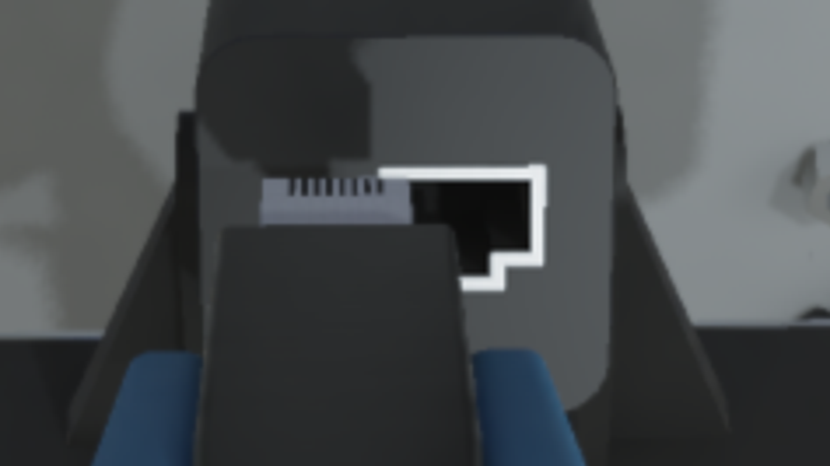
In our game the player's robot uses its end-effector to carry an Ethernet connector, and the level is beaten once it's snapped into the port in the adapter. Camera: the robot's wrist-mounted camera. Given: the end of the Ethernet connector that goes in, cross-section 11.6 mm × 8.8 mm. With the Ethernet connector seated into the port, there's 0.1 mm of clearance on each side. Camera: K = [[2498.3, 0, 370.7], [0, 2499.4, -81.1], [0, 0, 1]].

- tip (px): (336, 215)
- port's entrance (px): (461, 216)
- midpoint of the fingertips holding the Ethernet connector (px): (337, 396)
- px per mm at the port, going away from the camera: 11.0
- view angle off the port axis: 22°
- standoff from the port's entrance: 10 mm
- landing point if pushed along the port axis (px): (335, 172)
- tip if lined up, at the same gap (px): (467, 261)
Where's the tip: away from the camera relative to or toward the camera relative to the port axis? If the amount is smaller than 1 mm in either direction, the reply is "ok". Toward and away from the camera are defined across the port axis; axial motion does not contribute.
toward
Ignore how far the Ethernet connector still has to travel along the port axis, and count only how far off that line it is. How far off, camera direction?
5 mm too close to the camera.
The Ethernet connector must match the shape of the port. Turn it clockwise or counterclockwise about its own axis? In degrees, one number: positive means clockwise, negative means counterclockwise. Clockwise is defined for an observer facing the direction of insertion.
0
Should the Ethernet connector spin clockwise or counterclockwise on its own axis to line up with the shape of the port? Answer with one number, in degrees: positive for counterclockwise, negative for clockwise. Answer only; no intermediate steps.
0
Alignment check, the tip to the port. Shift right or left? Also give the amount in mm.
right, 10 mm
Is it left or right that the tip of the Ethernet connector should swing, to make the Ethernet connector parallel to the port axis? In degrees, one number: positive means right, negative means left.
0
